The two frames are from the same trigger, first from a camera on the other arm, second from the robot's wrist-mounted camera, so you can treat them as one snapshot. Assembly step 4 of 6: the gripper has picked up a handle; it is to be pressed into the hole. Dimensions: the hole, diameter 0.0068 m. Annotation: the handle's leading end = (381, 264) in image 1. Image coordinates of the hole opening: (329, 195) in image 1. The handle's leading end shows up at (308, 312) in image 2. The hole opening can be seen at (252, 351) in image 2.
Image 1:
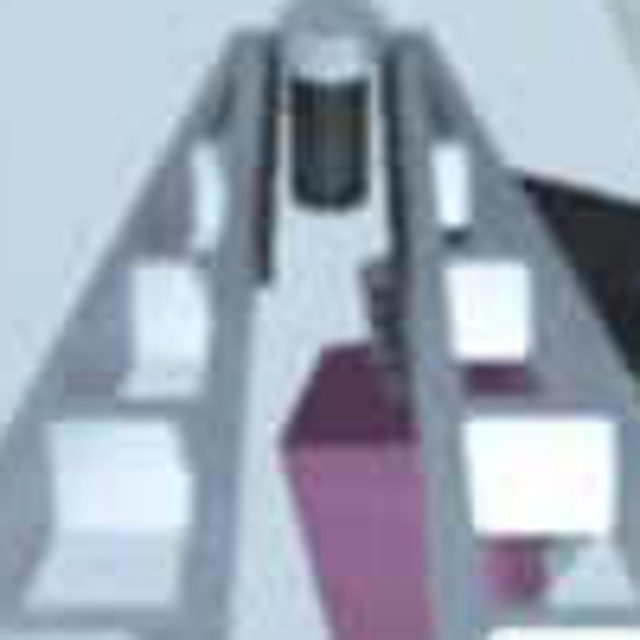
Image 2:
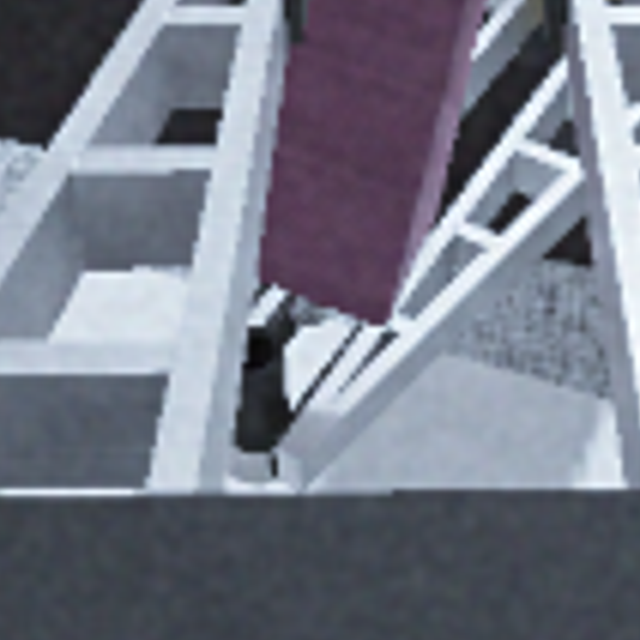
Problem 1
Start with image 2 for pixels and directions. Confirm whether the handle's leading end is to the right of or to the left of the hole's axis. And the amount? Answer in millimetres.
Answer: Right, 8.6 mm
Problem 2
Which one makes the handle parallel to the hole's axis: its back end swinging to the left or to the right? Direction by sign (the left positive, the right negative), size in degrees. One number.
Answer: 12
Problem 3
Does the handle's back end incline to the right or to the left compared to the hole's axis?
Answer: Right
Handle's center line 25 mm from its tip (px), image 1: (415, 453)
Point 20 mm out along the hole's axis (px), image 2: (244, 256)
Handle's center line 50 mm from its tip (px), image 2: (376, 51)
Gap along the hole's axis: 5.6 mm
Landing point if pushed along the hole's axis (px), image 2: (310, 337)
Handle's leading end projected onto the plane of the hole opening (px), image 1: (382, 221)
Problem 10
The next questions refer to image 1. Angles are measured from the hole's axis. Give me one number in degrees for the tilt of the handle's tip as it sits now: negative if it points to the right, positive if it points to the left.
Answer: +10°
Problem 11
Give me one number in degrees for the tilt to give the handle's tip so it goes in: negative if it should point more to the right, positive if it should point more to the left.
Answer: -10°
